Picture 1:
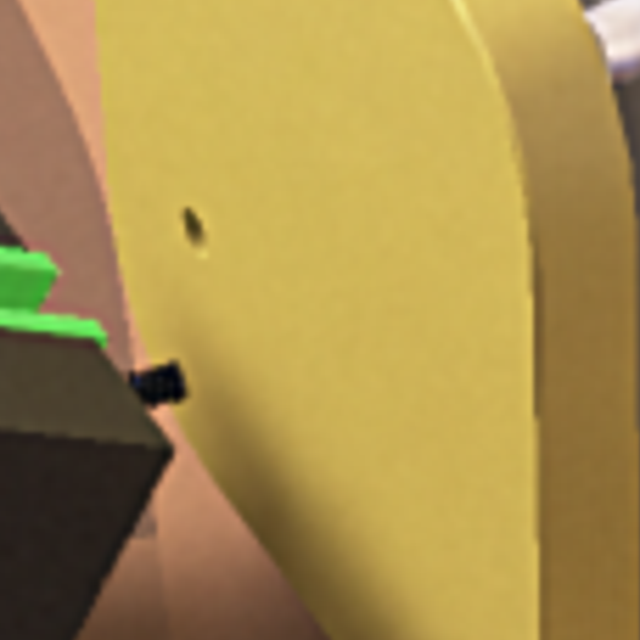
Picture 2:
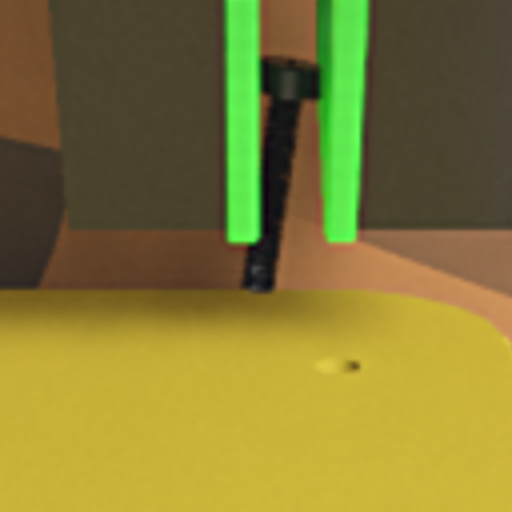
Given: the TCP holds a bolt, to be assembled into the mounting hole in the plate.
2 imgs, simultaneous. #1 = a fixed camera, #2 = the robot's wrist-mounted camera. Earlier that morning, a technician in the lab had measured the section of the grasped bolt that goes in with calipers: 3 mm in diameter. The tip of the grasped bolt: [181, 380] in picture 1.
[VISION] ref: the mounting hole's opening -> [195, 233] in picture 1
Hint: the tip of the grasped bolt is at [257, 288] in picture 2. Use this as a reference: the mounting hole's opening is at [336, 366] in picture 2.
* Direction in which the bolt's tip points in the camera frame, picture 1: [0.94, -0.25, 0.24]
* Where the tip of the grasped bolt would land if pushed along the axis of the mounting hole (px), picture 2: [257, 342]

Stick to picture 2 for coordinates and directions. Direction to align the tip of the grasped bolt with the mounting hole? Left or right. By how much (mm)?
Right, 6.4 mm

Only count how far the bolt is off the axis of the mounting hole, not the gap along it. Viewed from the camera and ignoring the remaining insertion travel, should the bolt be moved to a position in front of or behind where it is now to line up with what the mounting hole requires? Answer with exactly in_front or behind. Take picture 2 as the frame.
in_front

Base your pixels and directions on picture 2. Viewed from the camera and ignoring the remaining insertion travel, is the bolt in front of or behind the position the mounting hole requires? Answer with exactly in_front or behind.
behind
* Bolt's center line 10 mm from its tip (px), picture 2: [274, 171]

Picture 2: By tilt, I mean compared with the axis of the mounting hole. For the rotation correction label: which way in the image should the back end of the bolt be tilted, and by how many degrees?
Left, 8°

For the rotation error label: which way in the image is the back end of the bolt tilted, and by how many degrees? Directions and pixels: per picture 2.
Right, 8°
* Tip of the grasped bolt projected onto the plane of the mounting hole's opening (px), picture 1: [241, 357]

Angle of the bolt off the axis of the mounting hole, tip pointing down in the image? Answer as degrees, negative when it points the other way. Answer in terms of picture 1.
6
